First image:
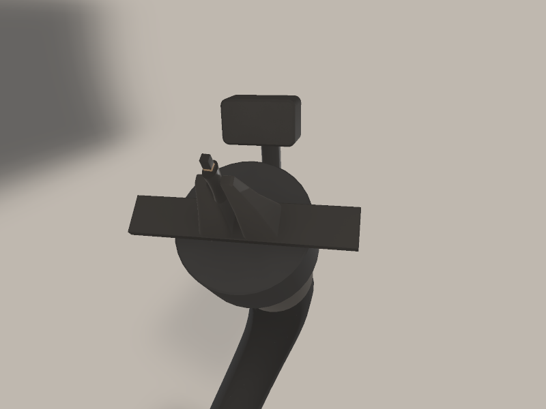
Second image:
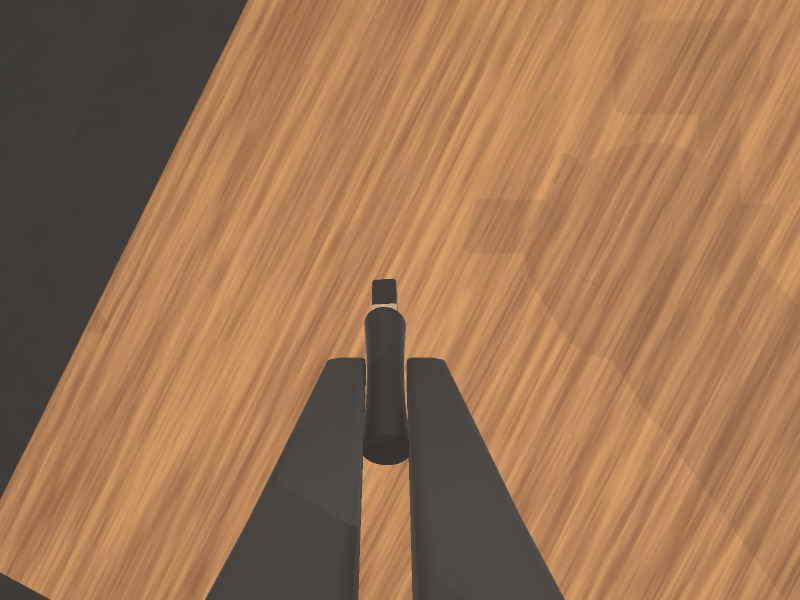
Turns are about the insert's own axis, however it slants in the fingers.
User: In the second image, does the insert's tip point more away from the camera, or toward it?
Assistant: Away
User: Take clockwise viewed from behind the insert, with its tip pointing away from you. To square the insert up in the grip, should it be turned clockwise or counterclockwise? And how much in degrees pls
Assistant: Clockwise, 4.9 deg
